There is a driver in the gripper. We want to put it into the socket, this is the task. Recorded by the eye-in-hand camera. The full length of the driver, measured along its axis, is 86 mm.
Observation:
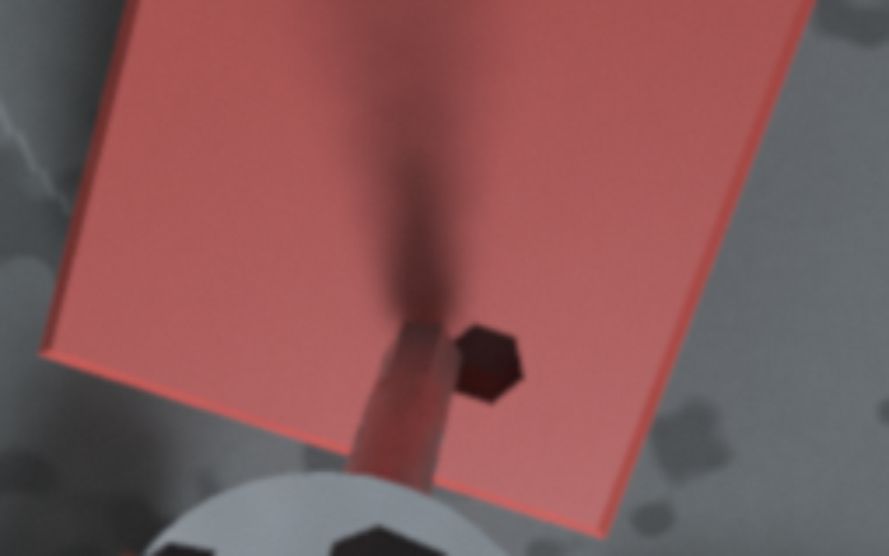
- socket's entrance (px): (483, 364)
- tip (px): (423, 353)
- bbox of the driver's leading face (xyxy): [387, 320, 459, 385]
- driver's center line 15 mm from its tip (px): (398, 441)
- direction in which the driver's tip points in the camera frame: [0.13, -0.43, 0.90]
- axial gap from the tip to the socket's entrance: 1.4 mm
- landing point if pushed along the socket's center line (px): (425, 346)
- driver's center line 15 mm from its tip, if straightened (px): (398, 441)
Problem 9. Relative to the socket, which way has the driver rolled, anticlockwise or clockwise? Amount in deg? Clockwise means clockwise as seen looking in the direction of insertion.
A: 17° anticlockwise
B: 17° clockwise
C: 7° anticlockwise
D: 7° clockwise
A
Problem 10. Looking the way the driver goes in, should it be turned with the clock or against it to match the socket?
With it
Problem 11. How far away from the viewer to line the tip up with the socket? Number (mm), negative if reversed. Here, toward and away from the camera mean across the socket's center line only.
0.3
